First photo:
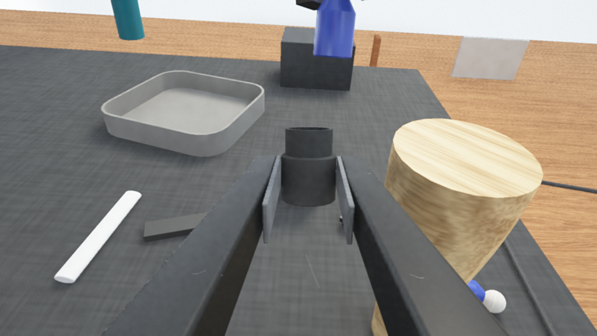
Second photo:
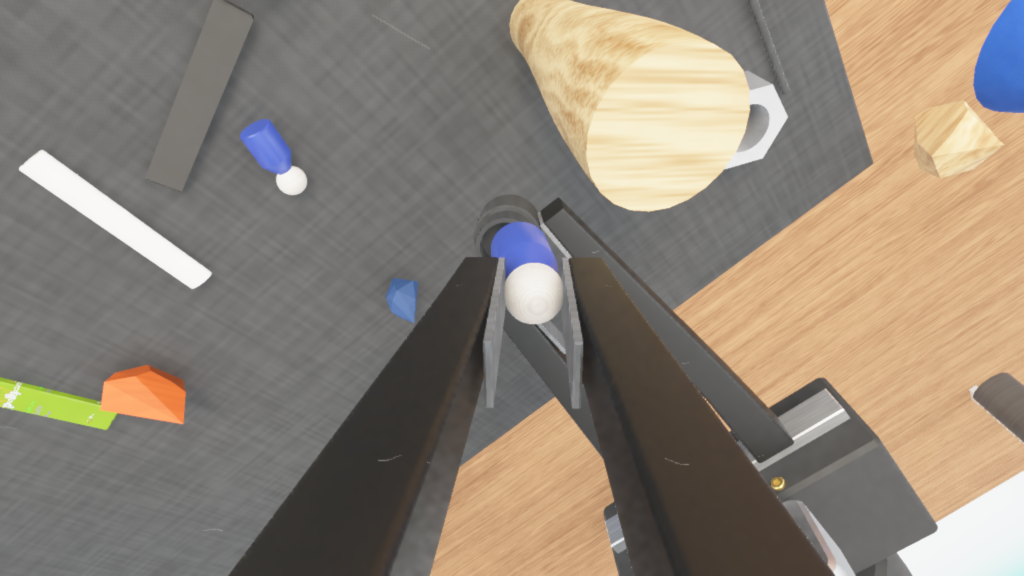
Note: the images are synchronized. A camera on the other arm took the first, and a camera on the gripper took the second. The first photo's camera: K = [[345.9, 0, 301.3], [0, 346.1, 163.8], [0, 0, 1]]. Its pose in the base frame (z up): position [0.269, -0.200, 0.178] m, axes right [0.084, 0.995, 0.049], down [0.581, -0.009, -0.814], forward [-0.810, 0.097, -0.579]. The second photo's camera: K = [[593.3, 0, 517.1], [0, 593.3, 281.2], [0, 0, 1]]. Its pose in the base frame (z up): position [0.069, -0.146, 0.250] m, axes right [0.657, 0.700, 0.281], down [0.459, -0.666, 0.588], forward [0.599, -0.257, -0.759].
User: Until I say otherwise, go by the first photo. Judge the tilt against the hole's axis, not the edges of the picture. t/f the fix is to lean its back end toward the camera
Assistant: false

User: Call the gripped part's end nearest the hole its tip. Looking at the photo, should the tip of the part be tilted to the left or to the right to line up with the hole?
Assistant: To the right.

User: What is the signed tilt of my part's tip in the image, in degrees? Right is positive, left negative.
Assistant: -4°

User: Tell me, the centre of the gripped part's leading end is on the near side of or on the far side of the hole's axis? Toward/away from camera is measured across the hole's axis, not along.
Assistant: Far side

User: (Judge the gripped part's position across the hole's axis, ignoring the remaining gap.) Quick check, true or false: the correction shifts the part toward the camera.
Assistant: True

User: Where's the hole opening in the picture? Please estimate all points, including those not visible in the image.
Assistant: (309, 128)

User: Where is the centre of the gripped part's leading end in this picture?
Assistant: (332, 57)

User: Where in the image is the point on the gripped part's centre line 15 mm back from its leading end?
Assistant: (336, 11)

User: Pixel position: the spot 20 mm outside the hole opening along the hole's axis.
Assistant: (309, 70)

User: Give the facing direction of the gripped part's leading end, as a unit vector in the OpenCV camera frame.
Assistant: [-0.07, 0.95, 0.31]

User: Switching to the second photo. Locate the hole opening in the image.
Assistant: (506, 247)

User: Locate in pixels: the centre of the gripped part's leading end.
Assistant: (519, 248)

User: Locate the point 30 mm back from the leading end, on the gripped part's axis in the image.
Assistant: (536, 302)

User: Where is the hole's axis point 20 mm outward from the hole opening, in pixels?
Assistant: (502, 270)

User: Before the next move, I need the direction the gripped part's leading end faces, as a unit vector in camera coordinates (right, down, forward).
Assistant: [-0.11, -0.39, 0.91]

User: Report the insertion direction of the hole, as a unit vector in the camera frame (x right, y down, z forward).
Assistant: [0.03, -0.34, 0.94]

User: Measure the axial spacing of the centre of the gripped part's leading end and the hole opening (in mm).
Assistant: 25 mm

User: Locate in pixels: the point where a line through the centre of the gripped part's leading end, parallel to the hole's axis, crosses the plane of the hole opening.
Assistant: (521, 222)

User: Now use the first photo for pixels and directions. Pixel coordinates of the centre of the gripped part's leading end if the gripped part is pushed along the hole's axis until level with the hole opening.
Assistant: (330, 128)

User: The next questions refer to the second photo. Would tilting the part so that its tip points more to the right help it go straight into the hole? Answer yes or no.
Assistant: yes

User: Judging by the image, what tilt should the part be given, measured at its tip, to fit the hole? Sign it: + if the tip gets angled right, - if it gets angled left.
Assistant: 8°
